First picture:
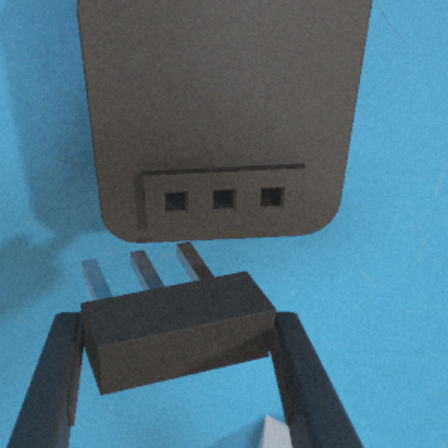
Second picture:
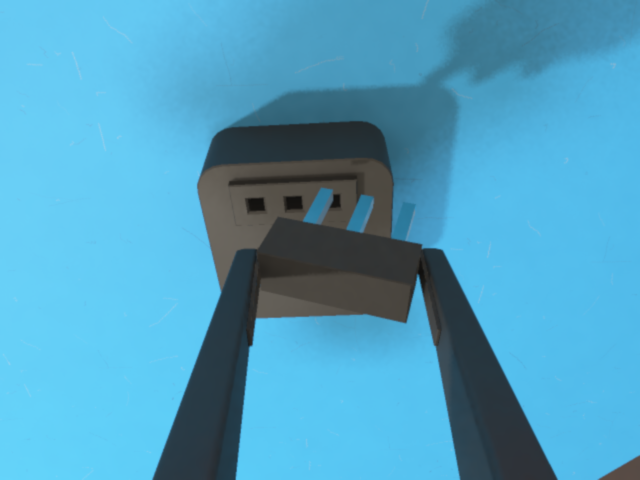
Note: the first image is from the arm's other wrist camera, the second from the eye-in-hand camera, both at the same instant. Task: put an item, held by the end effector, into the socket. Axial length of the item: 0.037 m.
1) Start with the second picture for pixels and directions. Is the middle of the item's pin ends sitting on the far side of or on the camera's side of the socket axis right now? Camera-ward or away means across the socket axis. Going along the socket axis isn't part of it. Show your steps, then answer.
The second picture: leading end at [367, 200], socket at [294, 204]
The first picture: leading end at [136, 257], socket at [223, 201]
Let g be the gap along the axis, d the offset away from the second picture's camera, and s the offset to the right in the second picture
s ≈ 21.8 mm
In the second picture it looks -2.3 mm out along the axis: 0.57 g + 0.81 d - 0.09 s = -2.3
In the first picture it looks 9.1 mm out along the axis: 0.5 g - 0.85 d - 0.17 s = 9.1
Solving: g = 11.3 mm, d = -8.4 mm
So: Camera's side
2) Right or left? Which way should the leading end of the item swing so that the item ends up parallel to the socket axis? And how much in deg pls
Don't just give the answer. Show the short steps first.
Leading end at [367, 200]
30 mm back along its center line: [338, 269]
If it were straight, that would be at [376, 271]
The difference has a component of 37.4 px left
At about 4.12 px/mm, that's 37.4 / 4.12 = 9.1 mm
Its rear end leans asin(9.1 / 30) = 18° that way, so its leading end points right
So: Left, 18°
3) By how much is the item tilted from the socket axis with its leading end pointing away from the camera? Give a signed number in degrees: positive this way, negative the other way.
-1
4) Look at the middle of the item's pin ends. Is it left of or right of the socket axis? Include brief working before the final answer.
Leading end at [367, 200], socket at [294, 204]
Gap along the axis ≈ 11.4 mm
Pushed straight in, it lands at [364, 179]
Its miss has a component of 70.8 px right
Scale that way ≈ 3.24 px/mm
Offset = 70.8 / 3.24 = 21.9 mm
So: Right
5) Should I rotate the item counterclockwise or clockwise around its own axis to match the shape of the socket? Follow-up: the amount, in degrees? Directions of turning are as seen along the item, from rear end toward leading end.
Counterclockwise, 3°
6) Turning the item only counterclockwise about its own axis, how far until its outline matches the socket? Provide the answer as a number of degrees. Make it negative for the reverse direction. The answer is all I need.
3
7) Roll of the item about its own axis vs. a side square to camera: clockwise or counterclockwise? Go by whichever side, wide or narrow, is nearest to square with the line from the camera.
Counterclockwise
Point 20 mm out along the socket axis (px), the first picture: [231, 245]
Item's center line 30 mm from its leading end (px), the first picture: [178, 332]
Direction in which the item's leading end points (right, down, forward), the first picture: [-0.30, -0.57, 0.76]
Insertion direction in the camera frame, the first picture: [0.00, -0.62, 0.78]
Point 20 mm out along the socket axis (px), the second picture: [292, 244]
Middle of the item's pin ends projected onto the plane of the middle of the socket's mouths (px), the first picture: [137, 232]
